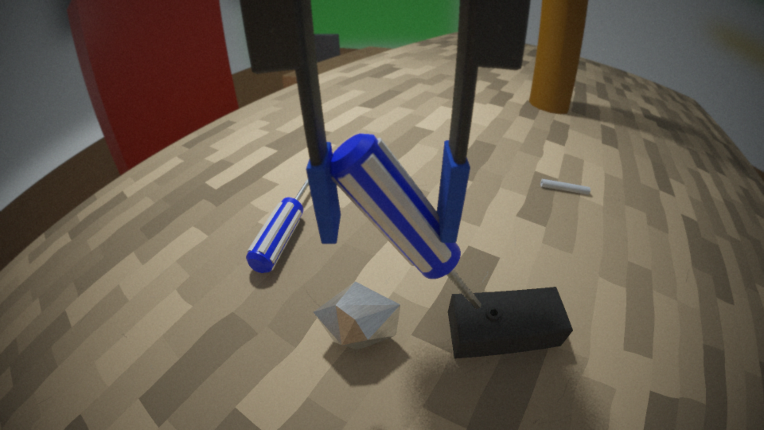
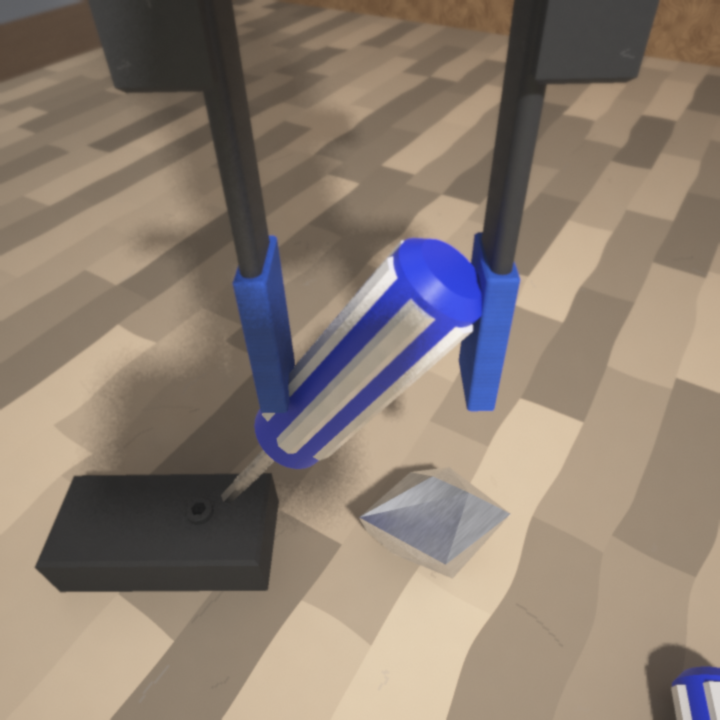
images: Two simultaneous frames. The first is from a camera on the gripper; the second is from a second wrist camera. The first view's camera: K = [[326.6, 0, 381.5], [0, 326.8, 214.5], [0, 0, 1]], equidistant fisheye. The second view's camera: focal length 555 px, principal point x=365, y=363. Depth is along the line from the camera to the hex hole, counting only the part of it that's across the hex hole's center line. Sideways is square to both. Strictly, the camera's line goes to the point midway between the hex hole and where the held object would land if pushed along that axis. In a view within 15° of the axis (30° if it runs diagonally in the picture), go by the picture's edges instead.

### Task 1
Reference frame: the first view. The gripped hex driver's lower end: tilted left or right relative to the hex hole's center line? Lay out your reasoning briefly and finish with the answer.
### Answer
Lower end at x=477, y=305
50 mm back along its center line: x=433, y=251
If it were straight, that would be at x=499, y=239
The difference has a component of 58.4 px left
At about 2.26 px/mm, that's 58.4 / 2.26 = 25.8 mm
Its tail end leans asin(25.8 / 50) = 31° that way, so its lower end points right
Answer: right
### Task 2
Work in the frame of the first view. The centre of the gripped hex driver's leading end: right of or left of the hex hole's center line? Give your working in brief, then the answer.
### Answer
Lower end at x=477, y=305, hex hole at x=494, y=312
Gap along the axis ≈ 7.5 mm
Pushed straight in, it lands at x=475, y=313
Its miss has a component of 17.3 px left
Scale that way ≈ 1.75 px/mm
Offset = 17.3 / 1.75 = 9.9 mm
Answer: left
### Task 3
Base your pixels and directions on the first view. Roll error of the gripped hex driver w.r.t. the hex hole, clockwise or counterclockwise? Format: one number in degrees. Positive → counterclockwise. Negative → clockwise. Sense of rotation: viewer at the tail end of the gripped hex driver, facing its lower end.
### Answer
0
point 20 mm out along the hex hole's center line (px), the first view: x=503, y=291
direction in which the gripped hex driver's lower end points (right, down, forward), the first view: [0.58, 0.66, 0.48]
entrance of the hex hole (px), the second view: x=198, y=508
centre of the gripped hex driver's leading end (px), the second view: x=227, y=497
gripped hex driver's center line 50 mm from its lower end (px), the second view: x=302, y=421
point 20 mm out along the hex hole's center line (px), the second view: x=182, y=474
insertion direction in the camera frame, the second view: [0.02, 0.70, 0.72]
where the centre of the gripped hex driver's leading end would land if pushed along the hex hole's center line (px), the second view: x=232, y=509
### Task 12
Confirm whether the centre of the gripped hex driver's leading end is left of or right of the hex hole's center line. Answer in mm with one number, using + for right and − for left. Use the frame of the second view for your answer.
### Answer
9.5
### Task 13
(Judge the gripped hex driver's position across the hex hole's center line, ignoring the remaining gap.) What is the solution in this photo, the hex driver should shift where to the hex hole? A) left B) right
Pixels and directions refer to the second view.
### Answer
A
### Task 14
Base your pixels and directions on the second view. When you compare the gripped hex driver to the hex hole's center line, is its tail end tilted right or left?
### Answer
right
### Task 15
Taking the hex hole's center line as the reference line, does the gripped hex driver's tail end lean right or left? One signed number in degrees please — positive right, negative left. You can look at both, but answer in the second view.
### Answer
28
